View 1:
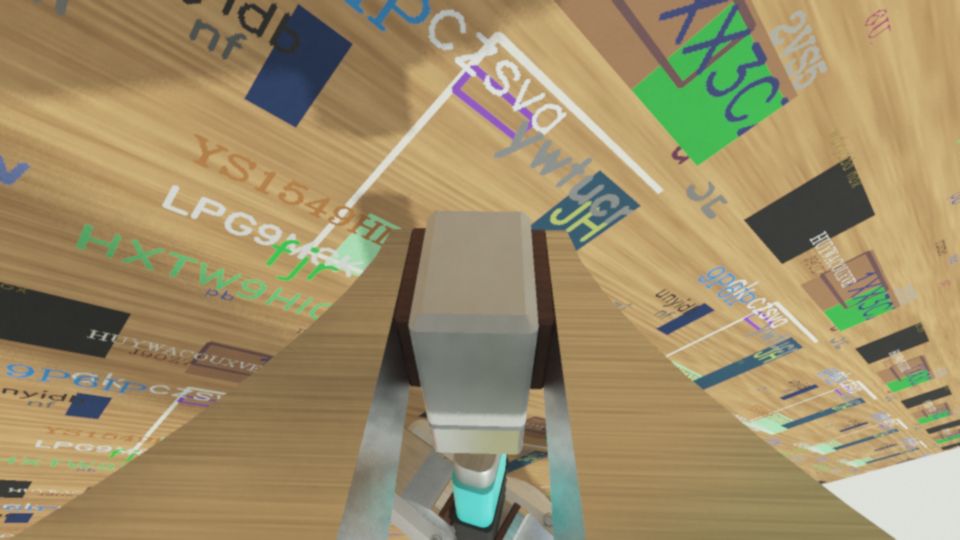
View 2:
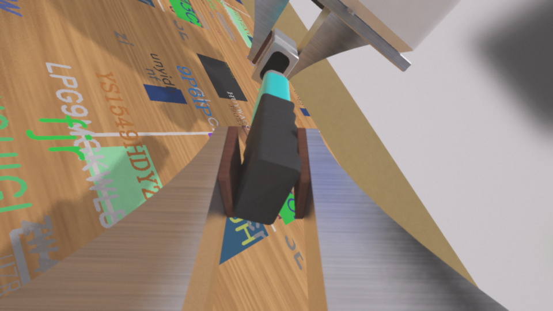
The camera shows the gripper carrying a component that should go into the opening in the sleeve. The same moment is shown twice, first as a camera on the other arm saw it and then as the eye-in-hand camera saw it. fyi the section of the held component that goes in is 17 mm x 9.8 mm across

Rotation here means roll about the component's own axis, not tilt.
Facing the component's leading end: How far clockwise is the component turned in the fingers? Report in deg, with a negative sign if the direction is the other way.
-19
